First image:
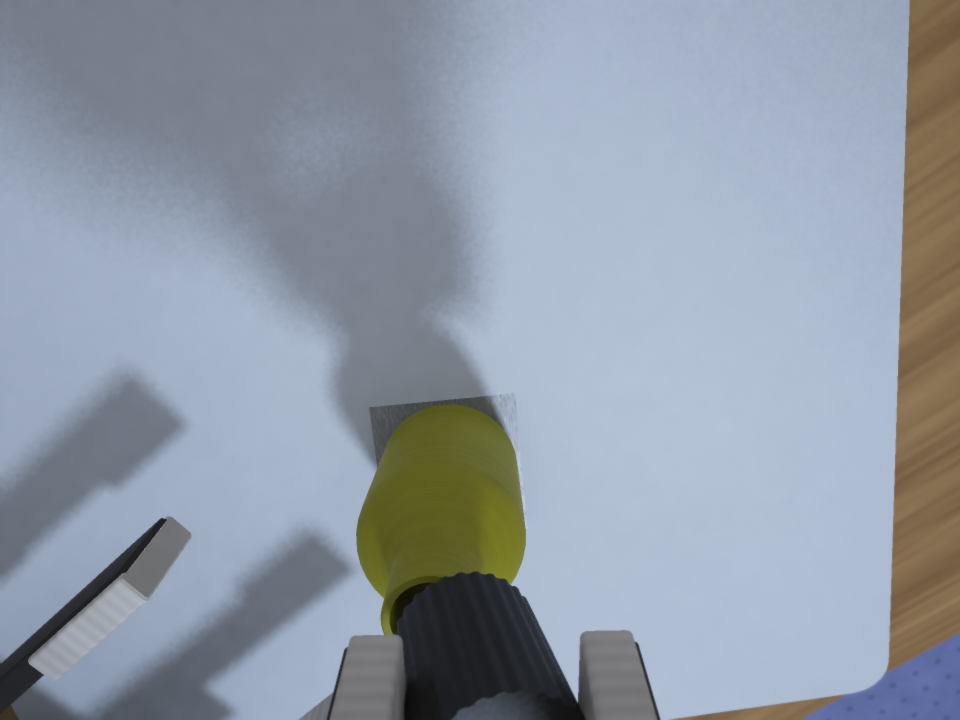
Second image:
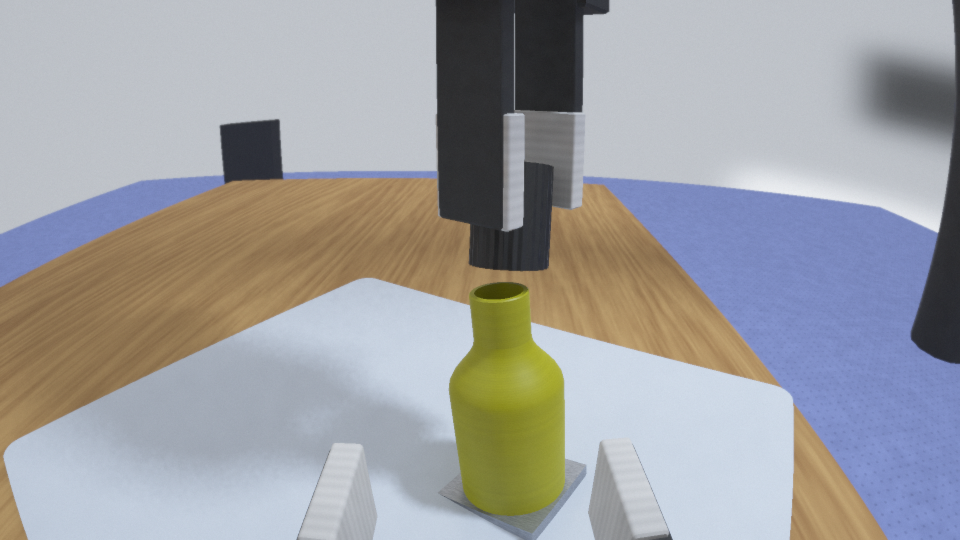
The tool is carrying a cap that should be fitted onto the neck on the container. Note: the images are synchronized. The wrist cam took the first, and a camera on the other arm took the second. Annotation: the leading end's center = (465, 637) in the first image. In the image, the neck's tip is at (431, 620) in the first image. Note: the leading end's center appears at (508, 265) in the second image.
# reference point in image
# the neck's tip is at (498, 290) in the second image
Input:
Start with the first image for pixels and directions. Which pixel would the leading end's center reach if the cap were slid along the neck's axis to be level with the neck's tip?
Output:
(466, 617)
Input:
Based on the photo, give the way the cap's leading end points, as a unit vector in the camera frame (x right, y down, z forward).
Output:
[-0.21, -0.21, 0.95]
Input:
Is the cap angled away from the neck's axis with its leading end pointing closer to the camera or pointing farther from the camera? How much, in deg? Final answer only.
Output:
Farther, 1°
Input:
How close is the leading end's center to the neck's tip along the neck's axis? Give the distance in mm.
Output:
5.9 mm
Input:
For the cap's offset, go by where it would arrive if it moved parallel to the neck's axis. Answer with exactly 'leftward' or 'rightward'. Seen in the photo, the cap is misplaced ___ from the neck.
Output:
rightward
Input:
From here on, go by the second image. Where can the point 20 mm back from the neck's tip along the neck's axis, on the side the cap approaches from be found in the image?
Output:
(493, 223)
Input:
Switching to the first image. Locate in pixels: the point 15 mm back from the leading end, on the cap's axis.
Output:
(483, 697)
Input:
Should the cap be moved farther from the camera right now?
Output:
Yes
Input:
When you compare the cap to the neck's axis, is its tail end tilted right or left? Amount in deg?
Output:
Right, 12°
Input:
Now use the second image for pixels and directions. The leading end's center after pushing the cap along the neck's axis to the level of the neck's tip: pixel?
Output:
(510, 284)
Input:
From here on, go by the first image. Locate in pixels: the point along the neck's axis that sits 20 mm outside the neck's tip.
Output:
(421, 698)
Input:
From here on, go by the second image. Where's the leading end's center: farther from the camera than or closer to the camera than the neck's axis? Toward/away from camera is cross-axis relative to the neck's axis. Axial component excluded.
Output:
Farther
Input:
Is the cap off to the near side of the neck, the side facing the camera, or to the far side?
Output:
far
